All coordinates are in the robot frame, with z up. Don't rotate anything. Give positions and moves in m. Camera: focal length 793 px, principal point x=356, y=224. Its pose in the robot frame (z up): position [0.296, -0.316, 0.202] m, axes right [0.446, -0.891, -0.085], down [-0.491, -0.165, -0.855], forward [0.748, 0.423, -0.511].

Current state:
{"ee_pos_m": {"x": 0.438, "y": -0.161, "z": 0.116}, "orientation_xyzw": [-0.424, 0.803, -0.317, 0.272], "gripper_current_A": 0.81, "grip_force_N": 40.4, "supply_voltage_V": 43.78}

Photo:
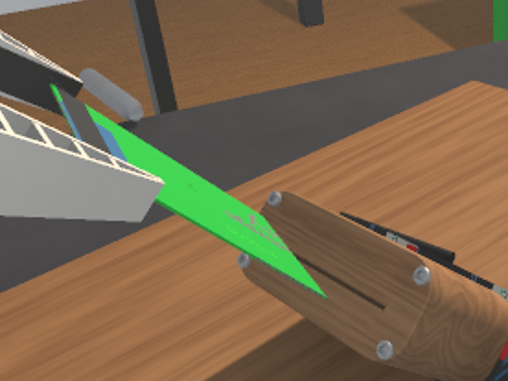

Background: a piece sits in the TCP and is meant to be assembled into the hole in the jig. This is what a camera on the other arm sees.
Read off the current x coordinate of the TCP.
0.438 m
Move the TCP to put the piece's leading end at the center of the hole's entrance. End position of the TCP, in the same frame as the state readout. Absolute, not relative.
{"x": 0.445, "y": -0.170, "z": 0.105}
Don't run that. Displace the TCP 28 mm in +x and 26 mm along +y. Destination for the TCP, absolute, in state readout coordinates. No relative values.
{"x": 0.466, "y": -0.135, "z": 0.116}
